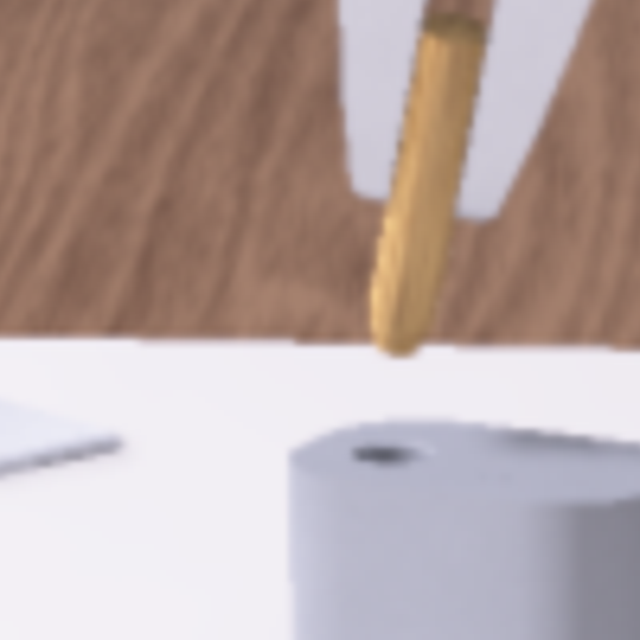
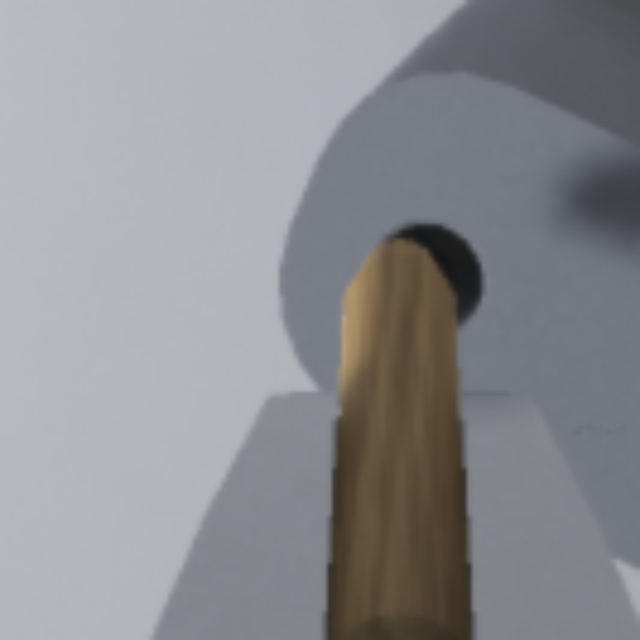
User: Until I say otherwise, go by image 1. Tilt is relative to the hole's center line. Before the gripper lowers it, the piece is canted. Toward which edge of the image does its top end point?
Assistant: Right
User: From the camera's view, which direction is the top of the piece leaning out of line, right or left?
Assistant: Right
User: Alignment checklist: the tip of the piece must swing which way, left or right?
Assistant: right
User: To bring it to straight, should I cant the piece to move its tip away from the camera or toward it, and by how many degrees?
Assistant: Tip toward the camera, 15°
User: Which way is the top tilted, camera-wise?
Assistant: Toward the camera.
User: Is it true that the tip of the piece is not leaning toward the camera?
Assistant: Yes
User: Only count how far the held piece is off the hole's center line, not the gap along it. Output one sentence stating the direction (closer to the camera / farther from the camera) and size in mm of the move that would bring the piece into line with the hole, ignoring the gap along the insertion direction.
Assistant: Move it 3.1 mm closer to the camera.
